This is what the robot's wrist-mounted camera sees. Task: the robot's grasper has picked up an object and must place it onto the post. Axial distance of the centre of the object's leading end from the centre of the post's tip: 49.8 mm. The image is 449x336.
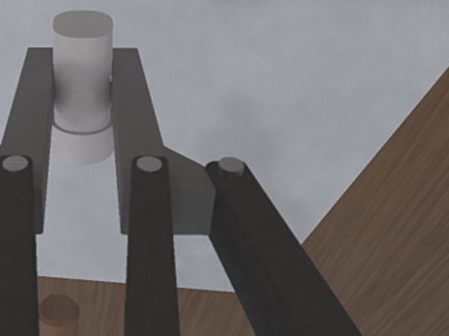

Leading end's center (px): (81, 145)
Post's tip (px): (57, 307)
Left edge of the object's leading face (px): (48, 144)
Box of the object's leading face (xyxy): [48, 125, 114, 166]
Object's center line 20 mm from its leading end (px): (82, 82)
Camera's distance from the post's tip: 19.2 cm
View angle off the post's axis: 44°
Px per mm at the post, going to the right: 3.4
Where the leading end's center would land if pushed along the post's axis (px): (76, 284)
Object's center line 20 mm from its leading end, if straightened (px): (84, 78)
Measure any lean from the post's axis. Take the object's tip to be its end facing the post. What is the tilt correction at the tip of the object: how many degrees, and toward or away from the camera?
6° toward the camera
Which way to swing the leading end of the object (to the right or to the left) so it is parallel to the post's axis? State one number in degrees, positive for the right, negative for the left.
-1
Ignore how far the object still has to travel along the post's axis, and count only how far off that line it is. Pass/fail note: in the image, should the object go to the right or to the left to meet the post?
To the left
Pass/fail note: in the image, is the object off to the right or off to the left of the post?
Off to the right
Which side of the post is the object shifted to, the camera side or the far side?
The far side, 9 mm.
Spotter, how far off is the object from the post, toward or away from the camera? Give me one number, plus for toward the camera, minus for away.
-9 mm
